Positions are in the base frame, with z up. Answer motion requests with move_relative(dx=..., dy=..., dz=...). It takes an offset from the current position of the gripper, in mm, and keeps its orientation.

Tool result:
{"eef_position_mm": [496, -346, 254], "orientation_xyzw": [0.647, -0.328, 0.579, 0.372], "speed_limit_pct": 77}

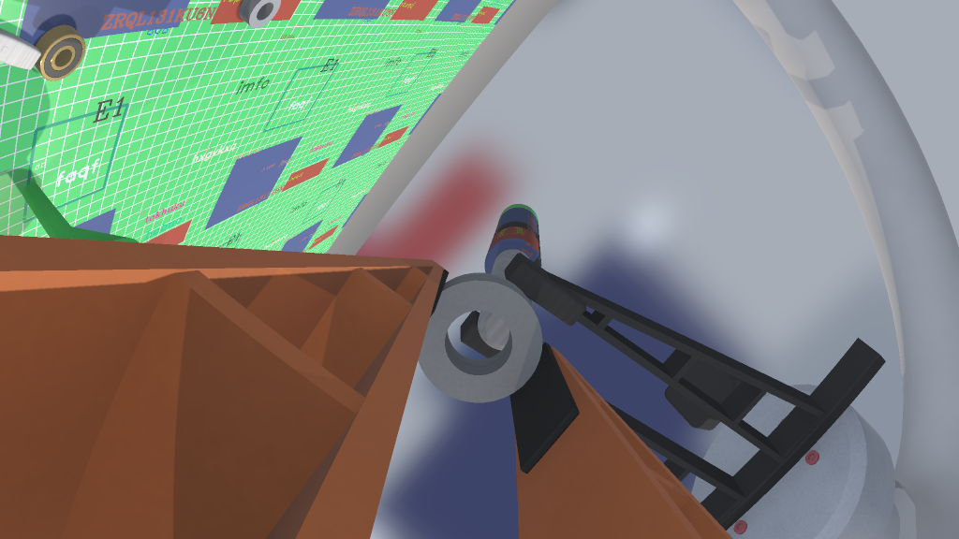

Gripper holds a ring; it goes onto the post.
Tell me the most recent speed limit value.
77%
